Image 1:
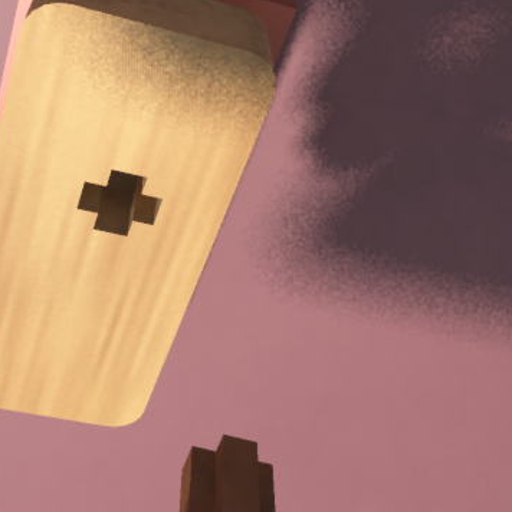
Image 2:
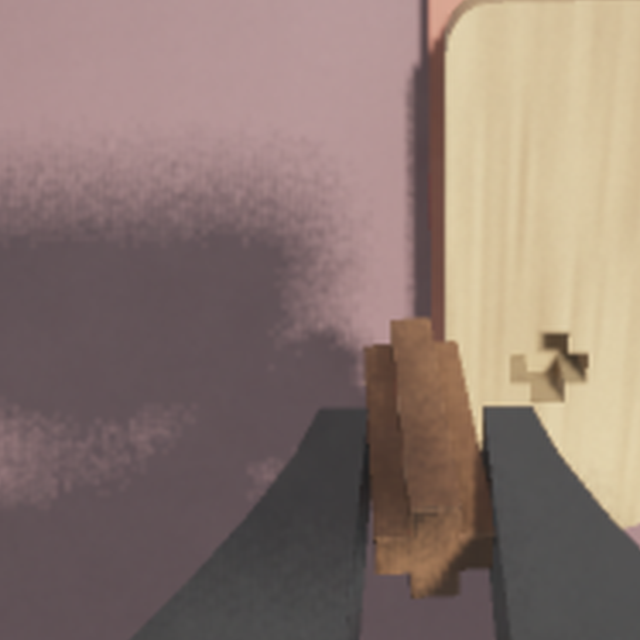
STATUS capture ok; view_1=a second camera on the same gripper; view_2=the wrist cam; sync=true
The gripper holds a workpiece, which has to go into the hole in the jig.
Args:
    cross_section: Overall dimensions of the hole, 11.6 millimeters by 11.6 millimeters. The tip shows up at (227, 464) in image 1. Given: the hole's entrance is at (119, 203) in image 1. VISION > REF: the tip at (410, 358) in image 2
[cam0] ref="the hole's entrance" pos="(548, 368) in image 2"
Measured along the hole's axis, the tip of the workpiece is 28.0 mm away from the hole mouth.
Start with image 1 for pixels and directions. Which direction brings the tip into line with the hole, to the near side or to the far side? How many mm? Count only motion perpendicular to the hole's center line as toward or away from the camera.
near side, 20.0 mm
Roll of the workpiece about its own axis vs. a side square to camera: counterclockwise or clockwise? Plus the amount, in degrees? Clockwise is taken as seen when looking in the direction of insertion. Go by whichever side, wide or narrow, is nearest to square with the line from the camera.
clockwise, 18 deg
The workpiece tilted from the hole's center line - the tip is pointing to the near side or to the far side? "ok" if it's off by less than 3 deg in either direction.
far side
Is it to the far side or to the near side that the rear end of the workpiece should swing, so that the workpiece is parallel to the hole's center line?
far side
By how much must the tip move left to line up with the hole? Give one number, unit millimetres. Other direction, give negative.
15.7
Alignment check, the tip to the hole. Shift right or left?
left
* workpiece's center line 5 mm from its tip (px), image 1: (227, 499)
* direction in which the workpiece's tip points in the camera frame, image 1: [0.00, -0.41, 0.91]
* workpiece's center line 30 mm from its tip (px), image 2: (432, 526)
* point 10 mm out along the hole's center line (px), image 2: (557, 399)
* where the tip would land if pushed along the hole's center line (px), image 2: (412, 272)
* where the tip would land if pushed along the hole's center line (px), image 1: (219, 303)
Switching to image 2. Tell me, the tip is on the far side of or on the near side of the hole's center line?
near side
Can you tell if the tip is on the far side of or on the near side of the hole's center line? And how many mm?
near side, 18.1 mm
